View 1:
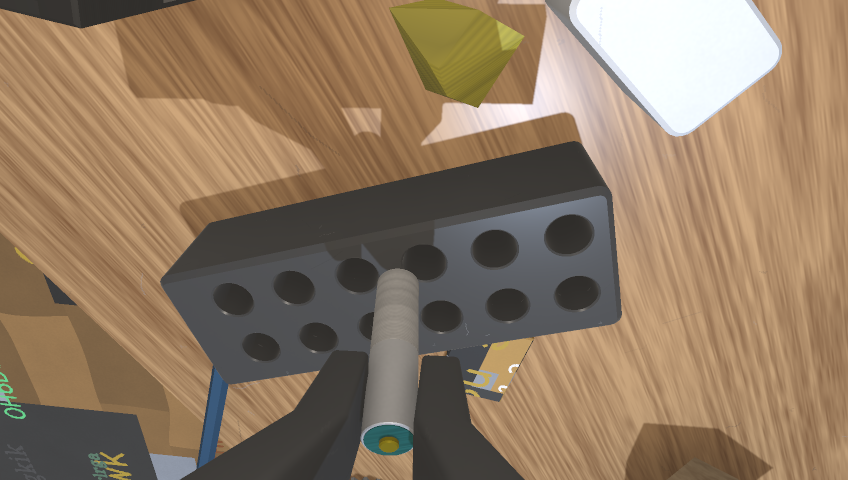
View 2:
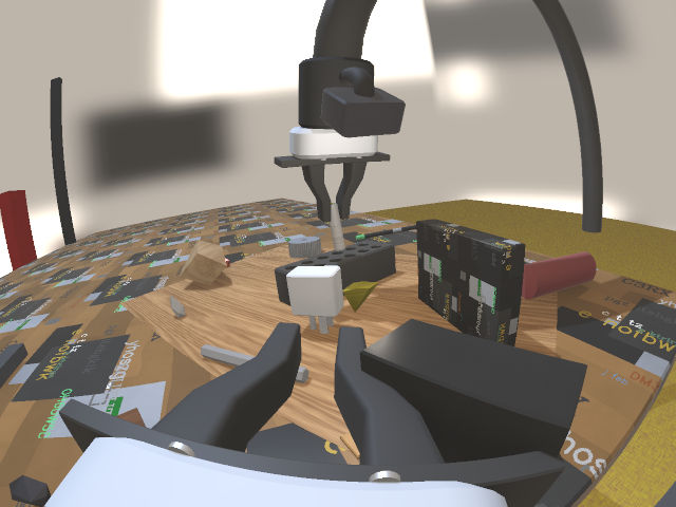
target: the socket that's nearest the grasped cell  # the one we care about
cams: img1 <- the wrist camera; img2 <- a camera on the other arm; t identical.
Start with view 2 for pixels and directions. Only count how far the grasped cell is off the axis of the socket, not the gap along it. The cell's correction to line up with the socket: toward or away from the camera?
Toward
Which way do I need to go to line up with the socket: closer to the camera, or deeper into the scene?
Closer to the camera.
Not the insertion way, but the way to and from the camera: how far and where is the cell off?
2.7 mm too far from the camera
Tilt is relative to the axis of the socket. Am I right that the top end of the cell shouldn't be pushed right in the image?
No
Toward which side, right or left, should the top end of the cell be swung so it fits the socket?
right
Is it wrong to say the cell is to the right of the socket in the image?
No
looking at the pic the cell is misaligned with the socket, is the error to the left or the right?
to the right
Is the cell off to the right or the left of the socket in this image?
The right
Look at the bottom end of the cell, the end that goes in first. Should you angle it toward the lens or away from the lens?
away
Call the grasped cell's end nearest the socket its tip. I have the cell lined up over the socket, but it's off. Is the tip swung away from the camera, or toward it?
Toward the camera.
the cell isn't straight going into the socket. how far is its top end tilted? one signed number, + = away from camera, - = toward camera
+2°
